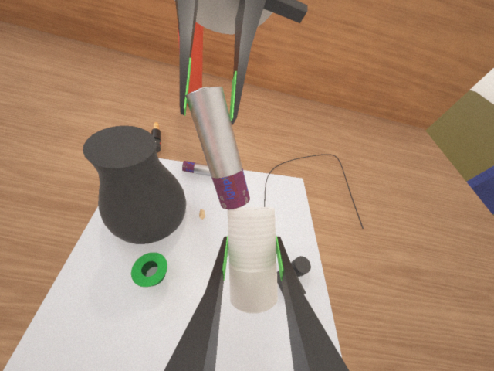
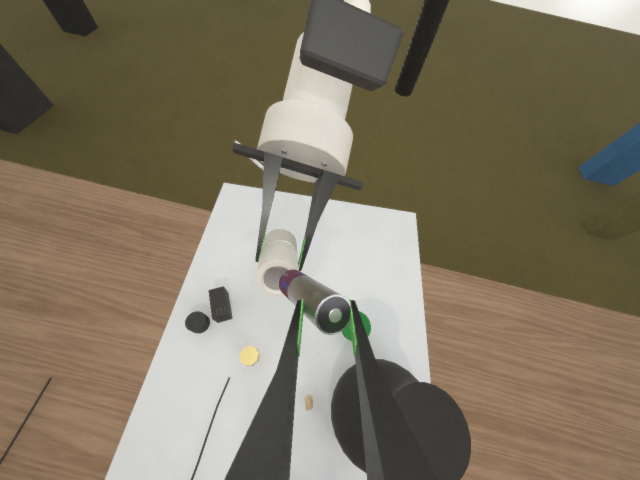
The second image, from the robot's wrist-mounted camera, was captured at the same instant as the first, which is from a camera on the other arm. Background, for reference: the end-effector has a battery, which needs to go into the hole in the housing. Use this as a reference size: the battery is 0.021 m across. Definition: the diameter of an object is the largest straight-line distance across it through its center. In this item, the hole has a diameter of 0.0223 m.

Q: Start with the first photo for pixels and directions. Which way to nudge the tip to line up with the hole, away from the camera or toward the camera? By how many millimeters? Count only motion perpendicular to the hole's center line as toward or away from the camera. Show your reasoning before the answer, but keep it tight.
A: The first photo: tip at [235, 202], hole at [250, 208]
The second photo: tip at [292, 282], hole at [277, 280]
Let g be the gap along the axis, d the offset away from the first photo's camera, and s the offset to the right in the first photo
s ≈ -10.6 mm
In the first photo it looks 4.9 mm out along the axis: 1.0 g + 0.08 d = 4.9
In the second photo it looks 1.4 mm out along the axis: 0.57 g + 0.81 d - 0.12 s = 1.4
Solving: g = 5.2 mm, d = -3.5 mm
Answer: away, 3.5 mm
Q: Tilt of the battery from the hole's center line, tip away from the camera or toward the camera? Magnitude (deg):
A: away, 24°
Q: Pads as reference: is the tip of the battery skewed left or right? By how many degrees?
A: right, 25°
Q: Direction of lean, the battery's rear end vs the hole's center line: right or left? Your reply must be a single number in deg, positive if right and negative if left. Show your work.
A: Tip at [235, 202]
50 mm back along its center line: [214, 128]
If it were straight, that would be at [233, 130]
The difference has a component of 16.1 px left
At about 1.56 px/mm, that's 16.1 / 1.56 = 10.3 mm
Its rear end leans asin(10.3 / 50) = 12° that way, so its tip points right
Answer: -12
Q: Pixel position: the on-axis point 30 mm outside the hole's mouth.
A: [249, 166]
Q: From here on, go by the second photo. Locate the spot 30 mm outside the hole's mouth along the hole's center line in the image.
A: [276, 306]
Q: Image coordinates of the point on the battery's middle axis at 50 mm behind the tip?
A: [318, 302]
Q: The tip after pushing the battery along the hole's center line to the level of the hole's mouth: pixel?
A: [292, 278]
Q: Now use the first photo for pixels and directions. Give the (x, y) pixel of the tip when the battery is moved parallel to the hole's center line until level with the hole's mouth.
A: [235, 209]
